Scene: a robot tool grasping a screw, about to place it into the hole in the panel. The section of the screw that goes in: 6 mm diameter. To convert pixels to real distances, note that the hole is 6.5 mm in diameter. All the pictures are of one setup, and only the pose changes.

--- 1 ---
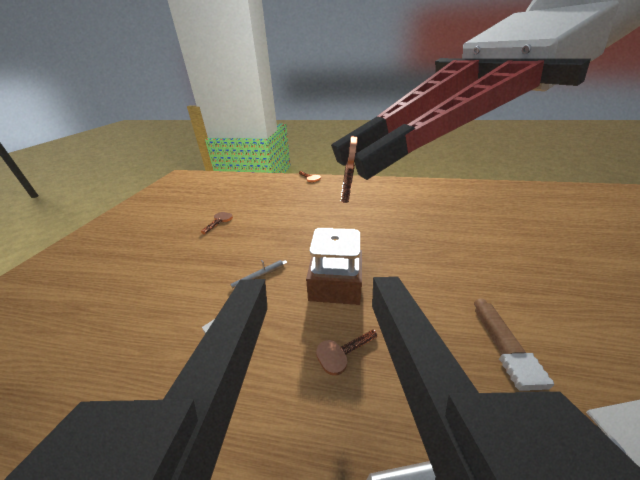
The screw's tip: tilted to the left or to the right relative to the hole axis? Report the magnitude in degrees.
6 degrees left

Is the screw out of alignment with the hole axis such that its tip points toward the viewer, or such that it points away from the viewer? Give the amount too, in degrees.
5 degrees away
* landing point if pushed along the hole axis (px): [343, 235]

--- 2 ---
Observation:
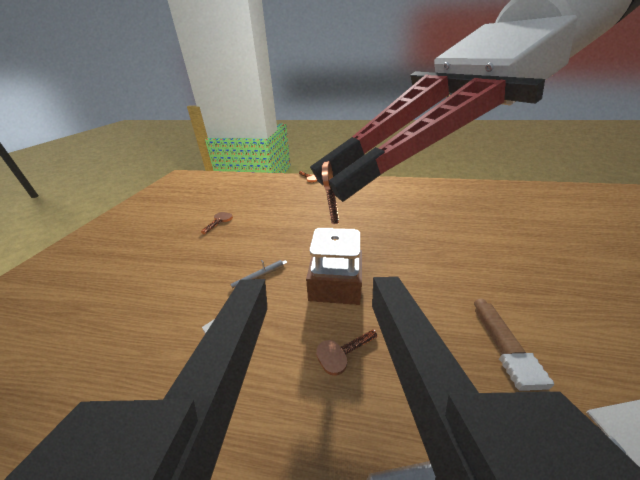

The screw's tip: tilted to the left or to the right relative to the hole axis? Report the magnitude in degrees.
8 degrees right

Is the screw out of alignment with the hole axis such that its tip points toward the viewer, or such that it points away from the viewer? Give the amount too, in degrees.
6 degrees toward
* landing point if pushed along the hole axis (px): [335, 238]

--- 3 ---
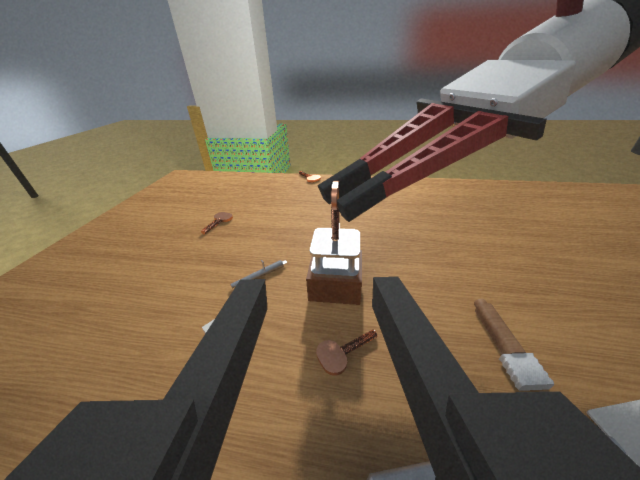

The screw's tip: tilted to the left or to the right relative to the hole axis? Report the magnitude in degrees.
0 degrees

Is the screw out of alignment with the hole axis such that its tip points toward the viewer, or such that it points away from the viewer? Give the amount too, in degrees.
0 degrees
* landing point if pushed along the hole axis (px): [335, 238]

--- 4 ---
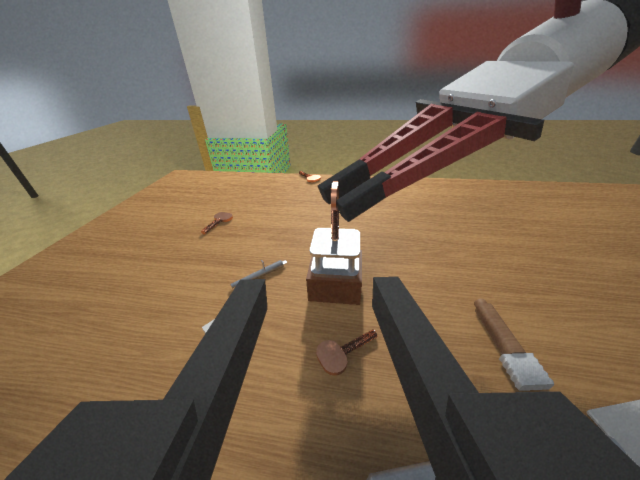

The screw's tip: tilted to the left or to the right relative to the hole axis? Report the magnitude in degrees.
0 degrees

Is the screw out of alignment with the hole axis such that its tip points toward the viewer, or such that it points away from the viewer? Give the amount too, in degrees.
0 degrees
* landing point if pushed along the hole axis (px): [335, 238]

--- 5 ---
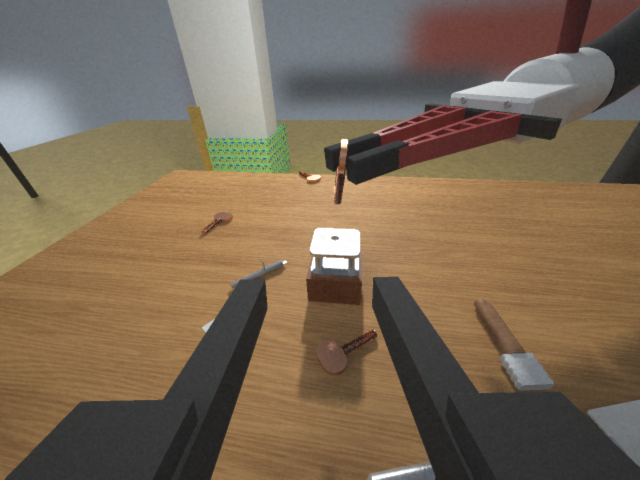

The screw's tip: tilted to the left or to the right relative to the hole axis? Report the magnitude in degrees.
5 degrees left

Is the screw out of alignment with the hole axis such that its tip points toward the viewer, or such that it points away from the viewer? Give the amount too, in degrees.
12 degrees away
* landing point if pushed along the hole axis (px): [336, 237]

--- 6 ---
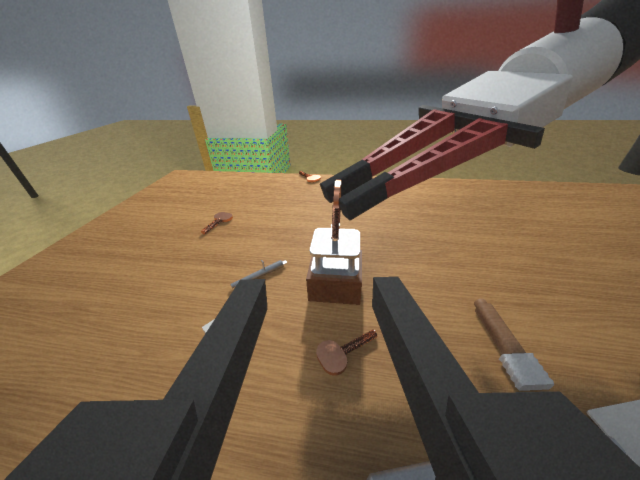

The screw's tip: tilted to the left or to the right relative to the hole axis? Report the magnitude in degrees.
3 degrees left

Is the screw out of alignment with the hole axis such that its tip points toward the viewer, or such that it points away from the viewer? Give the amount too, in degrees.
1 degree toward
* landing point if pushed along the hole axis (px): [335, 238]

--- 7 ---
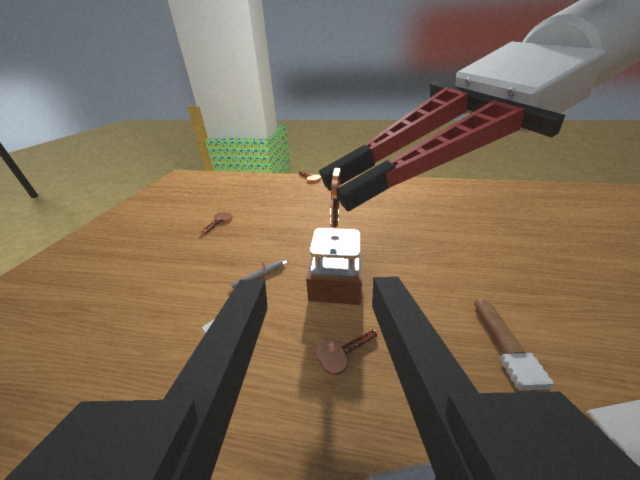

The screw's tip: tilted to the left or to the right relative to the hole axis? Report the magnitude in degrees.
3 degrees left

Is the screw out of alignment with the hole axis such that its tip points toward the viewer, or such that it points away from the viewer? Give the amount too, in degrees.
5 degrees away
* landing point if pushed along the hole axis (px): [333, 236]

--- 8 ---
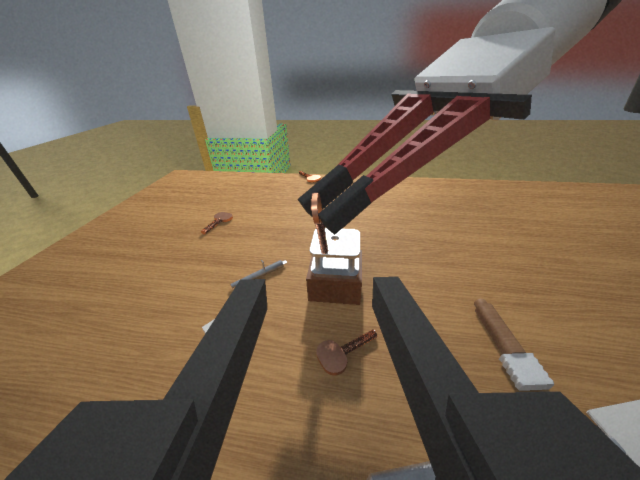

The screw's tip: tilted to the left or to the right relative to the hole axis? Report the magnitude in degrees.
7 degrees right

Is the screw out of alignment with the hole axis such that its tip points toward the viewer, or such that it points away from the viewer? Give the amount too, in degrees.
0 degrees
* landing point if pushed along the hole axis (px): [324, 252]
